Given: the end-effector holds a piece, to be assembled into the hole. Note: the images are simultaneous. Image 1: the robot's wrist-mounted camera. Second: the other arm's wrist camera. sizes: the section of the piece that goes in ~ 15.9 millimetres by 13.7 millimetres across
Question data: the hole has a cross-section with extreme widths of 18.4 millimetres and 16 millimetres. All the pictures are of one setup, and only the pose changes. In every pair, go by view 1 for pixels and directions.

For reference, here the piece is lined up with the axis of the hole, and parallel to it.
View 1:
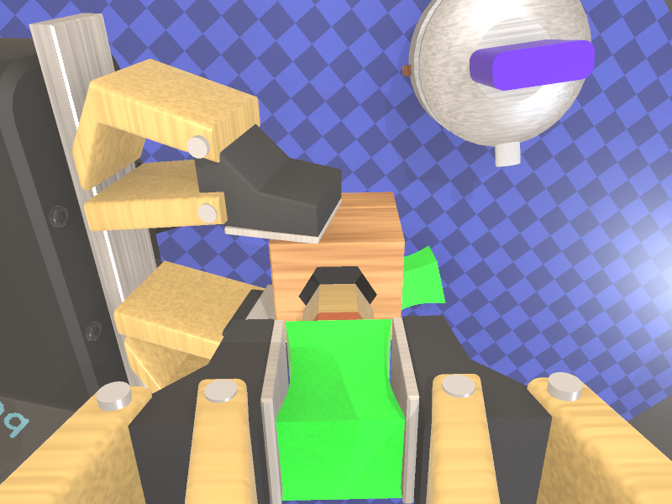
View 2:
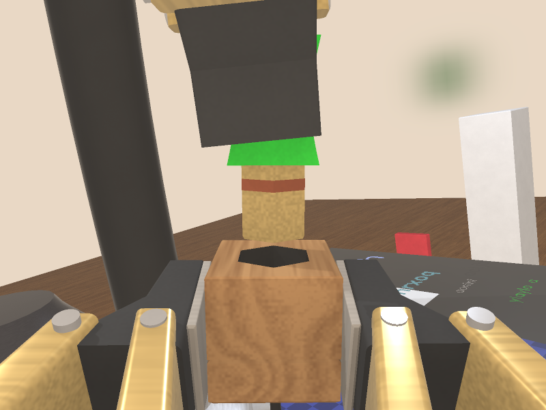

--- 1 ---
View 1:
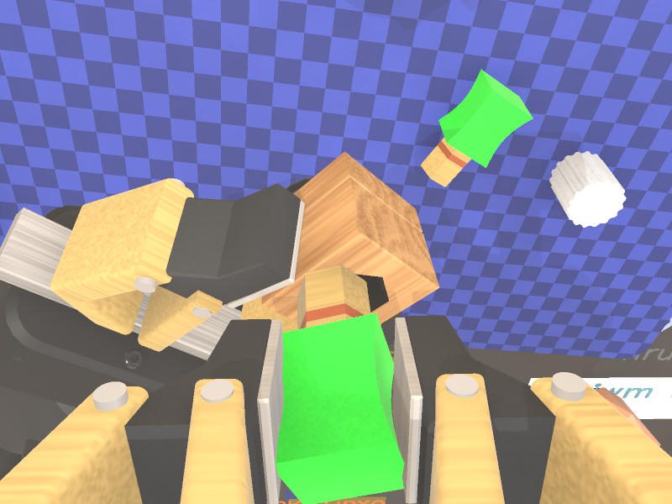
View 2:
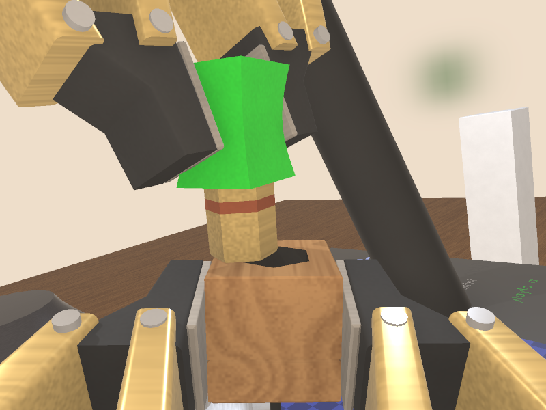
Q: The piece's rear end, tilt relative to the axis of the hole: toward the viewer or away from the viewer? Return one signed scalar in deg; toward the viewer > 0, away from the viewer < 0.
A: 2
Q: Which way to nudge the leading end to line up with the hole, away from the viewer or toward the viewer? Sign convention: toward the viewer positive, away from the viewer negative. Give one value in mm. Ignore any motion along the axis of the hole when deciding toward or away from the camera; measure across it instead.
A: -5.4
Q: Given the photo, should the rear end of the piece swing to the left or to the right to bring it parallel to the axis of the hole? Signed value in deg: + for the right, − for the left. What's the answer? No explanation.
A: 2
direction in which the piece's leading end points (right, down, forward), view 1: [-0.07, -0.71, 0.70]

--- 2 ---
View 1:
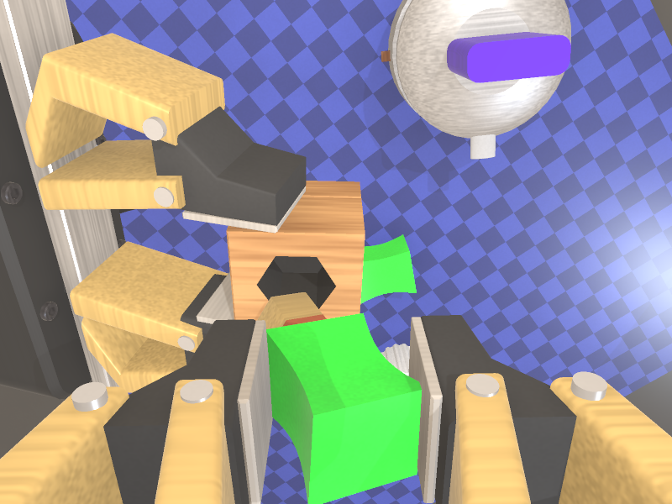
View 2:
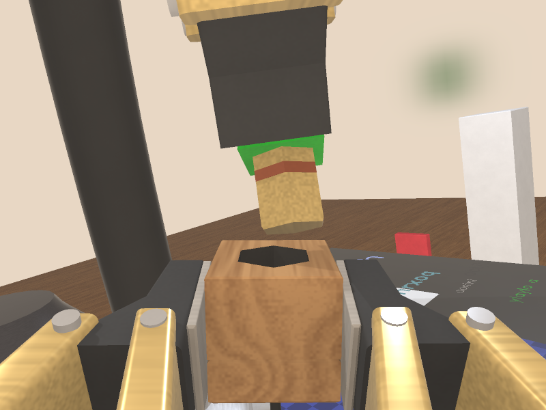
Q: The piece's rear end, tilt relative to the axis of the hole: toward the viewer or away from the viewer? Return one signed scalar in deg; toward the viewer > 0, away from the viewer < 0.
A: 10
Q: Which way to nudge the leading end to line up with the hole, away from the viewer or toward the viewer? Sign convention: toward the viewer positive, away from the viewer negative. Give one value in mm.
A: 4.7
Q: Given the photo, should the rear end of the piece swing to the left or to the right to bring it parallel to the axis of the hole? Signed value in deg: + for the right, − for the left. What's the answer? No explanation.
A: -22
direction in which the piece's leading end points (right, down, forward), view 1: [-0.40, -0.39, 0.83]

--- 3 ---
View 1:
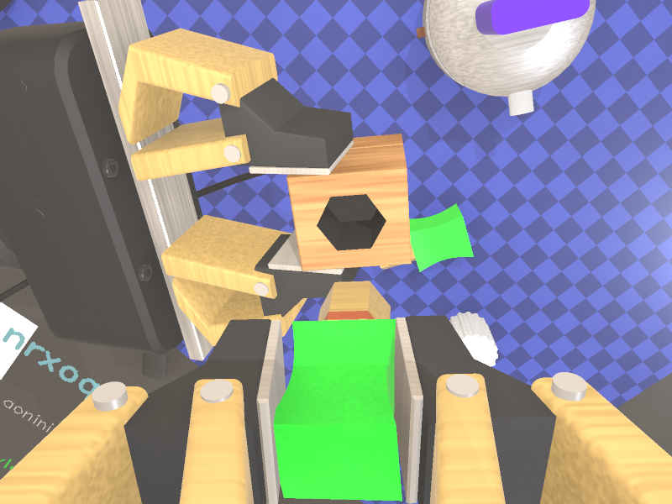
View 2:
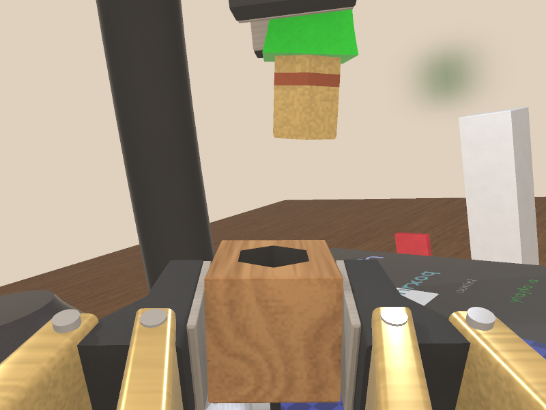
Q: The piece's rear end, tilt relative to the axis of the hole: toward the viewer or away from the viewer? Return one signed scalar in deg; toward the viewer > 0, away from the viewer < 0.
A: -2
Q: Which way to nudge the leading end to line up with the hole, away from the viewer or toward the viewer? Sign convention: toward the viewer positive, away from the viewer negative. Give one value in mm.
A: 6.7
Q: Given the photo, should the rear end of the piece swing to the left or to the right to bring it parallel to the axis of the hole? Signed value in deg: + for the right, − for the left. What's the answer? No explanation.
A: 3
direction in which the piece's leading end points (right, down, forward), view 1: [0.10, -0.53, 0.84]
